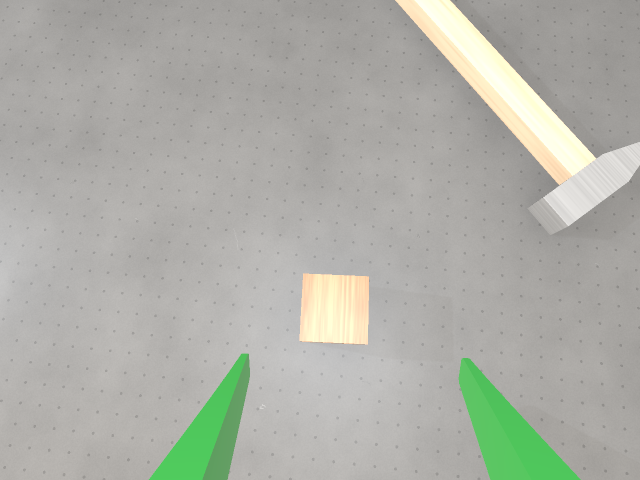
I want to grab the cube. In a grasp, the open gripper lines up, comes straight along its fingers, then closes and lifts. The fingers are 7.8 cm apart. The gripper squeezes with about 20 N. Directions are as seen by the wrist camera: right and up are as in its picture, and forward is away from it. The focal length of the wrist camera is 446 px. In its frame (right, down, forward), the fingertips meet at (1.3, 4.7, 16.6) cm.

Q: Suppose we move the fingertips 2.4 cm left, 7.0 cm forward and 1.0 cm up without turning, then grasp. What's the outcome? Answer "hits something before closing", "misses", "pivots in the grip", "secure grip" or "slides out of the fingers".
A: secure grip

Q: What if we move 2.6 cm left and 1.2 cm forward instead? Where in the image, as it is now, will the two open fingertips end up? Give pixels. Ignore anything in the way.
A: (189, 355) and (384, 359)

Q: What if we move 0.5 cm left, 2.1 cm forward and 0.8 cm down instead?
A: (246, 368) and (432, 373)
